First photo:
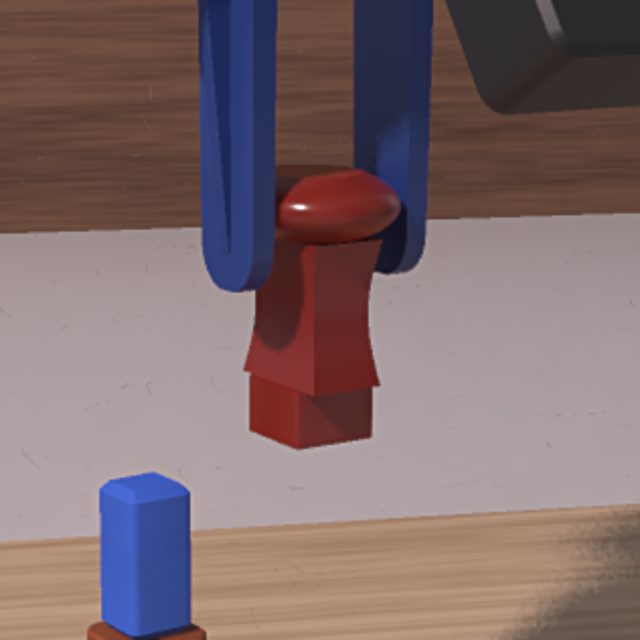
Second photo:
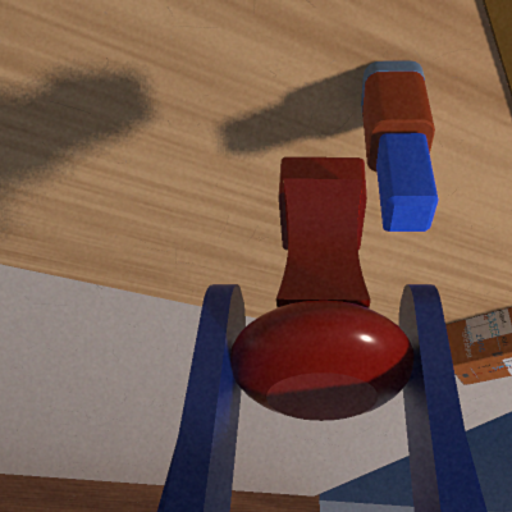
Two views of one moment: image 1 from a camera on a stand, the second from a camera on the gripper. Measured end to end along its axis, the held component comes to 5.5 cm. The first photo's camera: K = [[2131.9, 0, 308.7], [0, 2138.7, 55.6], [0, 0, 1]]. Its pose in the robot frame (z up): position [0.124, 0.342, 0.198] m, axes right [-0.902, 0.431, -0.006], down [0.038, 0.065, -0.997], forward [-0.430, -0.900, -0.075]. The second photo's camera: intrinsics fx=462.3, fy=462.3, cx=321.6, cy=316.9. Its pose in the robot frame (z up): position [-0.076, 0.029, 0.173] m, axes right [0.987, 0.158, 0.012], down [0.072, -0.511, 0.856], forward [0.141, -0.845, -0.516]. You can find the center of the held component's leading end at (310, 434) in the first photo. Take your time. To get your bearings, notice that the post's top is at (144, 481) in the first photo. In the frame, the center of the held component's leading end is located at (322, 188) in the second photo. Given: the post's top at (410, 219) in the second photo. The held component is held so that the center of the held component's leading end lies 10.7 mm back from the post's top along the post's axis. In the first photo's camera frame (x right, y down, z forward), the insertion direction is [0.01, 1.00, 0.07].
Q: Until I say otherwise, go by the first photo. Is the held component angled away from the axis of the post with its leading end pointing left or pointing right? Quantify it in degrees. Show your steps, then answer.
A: Leading end at (310, 434)
50 mm back along its center line: (312, 193)
If it were straight, that would be at (308, 193)
The difference has a component of 3.6 px right
At about 4.87 px/mm, that's 3.6 / 4.87 = 0.7 mm
Its back end leans asin(0.7 / 50) = 1° that way, so its leading end points left
Final answer: 1° left
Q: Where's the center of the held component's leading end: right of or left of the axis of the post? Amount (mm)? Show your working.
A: Leading end at (310, 434), post at (144, 481)
Gap along the axis ≈ 10.7 mm
Pushed straight on, it lands at (310, 485)
Its miss has a component of 165.8 px right
Scale that way ≈ 4.81 px/mm
Offset = 165.8 / 4.81 = 34.5 mm
Final answer: 34.5 mm right
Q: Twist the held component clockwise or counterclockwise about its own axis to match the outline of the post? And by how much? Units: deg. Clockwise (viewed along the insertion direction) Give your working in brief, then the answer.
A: Across its leading end, its midline runs from (271, 440) to (348, 428)
Matched to the post, that would run from (271, 440) to (347, 428)
So it's rolled about 1° clockwise
Final answer: 1° counterclockwise
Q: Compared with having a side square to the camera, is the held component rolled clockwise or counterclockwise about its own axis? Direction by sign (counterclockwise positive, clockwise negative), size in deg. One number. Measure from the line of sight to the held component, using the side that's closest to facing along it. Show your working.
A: Across its leading end, its midline runs from (271, 440) to (348, 428)
Square to the camera, that would run from (263, 433) to (356, 434)
So it's rolled about 34° counterclockwise
Final answer: 34
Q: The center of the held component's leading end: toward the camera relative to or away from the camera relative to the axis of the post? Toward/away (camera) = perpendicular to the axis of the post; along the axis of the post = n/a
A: Toward
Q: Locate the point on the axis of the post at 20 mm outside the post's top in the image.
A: (143, 386)
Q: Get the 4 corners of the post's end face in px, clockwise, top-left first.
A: (108, 479), (153, 471), (180, 483), (135, 491)
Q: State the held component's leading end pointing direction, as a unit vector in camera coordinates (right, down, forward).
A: [-0.01, 1.00, 0.08]
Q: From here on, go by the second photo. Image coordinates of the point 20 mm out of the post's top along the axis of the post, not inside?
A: (418, 273)
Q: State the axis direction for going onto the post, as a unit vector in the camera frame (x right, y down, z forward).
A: [-0.01, -0.86, 0.52]
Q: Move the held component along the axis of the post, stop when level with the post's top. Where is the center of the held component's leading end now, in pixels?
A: (321, 158)
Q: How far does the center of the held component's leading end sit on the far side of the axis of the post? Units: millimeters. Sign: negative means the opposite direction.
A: -26.4
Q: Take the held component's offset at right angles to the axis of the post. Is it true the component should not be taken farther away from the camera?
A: No
